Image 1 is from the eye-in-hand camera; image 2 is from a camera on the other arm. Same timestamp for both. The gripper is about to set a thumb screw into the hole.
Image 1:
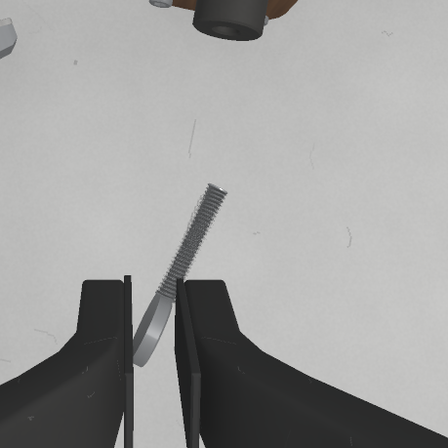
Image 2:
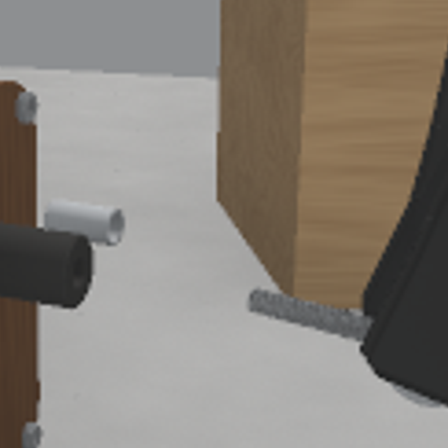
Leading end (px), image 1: (218, 187)
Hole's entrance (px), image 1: (226, 31)
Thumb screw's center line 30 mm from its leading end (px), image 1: (141, 346)
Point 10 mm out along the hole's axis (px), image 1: (217, 84)
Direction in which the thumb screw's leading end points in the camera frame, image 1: [0.45, -0.88, 0.15]
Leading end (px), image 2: (253, 299)
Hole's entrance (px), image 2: (79, 271)
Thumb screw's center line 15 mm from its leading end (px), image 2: (345, 324)
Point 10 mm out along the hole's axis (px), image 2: (136, 280)
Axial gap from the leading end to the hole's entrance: 27.8 mm
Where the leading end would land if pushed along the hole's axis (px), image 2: (88, 273)
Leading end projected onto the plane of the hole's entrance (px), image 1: (244, 36)
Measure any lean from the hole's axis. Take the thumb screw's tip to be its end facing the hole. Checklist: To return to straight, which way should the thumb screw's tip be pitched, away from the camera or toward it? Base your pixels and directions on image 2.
The tip should be pitched 15° toward the camera.
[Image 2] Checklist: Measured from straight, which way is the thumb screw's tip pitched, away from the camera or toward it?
The tip is pitched 15° away from the camera.
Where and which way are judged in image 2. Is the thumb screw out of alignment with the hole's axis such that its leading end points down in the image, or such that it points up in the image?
Up
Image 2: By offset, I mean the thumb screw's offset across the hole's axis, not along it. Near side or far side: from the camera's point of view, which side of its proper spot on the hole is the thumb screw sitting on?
Far side
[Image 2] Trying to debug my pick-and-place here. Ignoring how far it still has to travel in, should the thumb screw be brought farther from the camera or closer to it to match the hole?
Closer
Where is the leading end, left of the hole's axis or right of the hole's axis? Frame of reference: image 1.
Right
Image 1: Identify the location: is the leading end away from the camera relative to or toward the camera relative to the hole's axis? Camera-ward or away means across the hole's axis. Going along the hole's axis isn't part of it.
Away
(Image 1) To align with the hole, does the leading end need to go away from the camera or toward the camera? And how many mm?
Toward, 1.9 mm
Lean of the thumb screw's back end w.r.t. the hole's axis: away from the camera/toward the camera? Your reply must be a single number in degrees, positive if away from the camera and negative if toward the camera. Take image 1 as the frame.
-2
